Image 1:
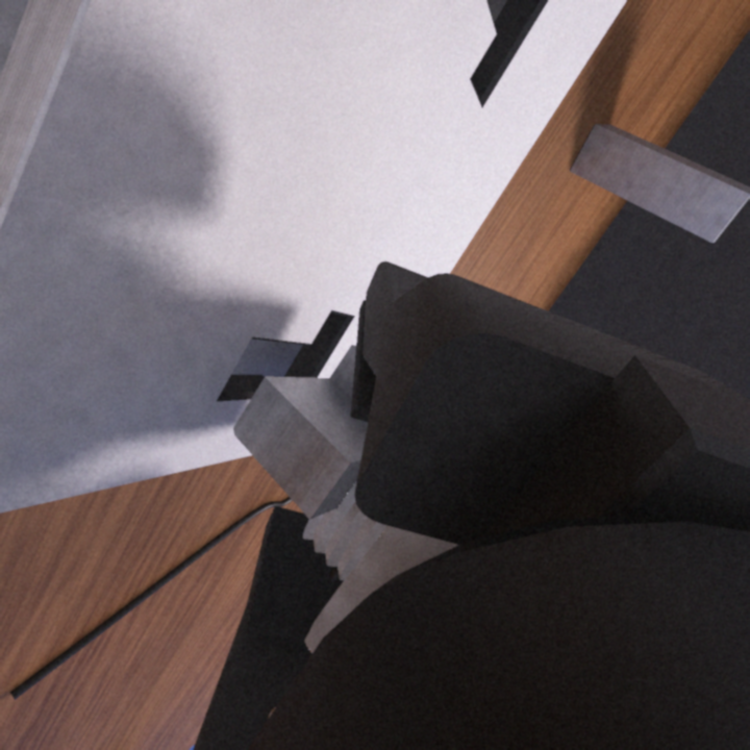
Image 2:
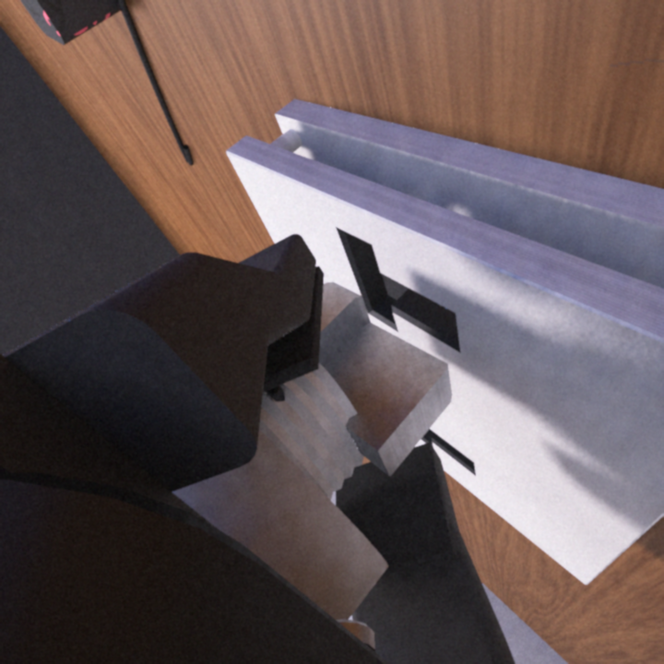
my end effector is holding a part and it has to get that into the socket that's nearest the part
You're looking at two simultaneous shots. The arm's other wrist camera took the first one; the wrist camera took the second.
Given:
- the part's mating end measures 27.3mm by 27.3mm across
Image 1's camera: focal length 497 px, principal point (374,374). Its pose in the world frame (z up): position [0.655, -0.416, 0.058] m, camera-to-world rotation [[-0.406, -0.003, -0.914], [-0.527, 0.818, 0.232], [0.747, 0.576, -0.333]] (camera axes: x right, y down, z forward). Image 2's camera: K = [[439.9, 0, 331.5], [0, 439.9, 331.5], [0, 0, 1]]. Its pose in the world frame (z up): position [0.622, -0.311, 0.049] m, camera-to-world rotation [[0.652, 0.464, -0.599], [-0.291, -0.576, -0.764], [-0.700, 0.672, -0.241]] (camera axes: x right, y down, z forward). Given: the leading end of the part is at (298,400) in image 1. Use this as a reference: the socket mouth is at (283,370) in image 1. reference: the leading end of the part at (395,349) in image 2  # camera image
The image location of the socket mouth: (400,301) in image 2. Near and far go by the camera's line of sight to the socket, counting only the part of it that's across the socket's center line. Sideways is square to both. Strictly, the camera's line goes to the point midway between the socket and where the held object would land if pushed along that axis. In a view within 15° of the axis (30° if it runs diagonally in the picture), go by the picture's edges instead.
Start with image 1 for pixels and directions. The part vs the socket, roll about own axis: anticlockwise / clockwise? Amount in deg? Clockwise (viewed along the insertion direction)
anticlockwise, 1 degree

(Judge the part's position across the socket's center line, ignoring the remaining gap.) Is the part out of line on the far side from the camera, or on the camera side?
On the camera side, 6.7 mm.

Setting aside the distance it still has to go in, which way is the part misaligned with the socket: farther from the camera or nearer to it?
Nearer

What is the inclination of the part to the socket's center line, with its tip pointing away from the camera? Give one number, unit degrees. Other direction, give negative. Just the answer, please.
+2

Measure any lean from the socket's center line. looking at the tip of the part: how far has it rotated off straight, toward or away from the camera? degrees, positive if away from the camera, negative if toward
+2°
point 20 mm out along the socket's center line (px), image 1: (356,432)
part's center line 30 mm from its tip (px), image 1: (419,520)
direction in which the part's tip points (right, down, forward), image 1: [-0.69, -0.61, 0.38]
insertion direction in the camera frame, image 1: [-0.75, -0.58, 0.33]
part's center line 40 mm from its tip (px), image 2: (249,507)
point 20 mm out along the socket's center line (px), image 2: (336,365)
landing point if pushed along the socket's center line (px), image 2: (426,316)
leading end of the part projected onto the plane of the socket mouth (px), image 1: (262,369)
